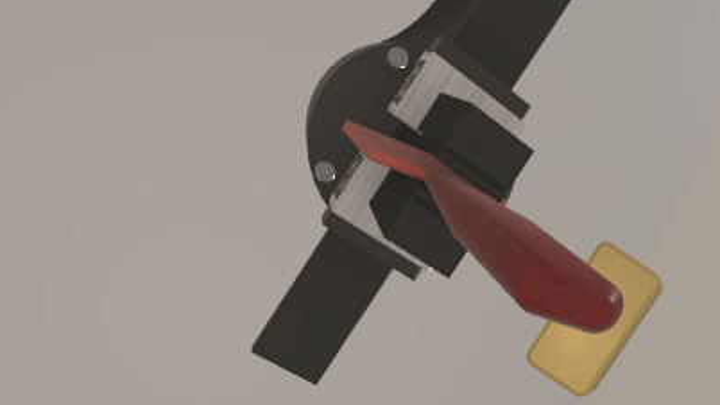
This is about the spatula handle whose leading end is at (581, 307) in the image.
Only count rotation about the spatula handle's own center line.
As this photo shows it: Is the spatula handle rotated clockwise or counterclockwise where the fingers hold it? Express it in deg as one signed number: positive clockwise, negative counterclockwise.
-13
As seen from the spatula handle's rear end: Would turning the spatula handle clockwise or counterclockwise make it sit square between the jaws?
counterclockwise
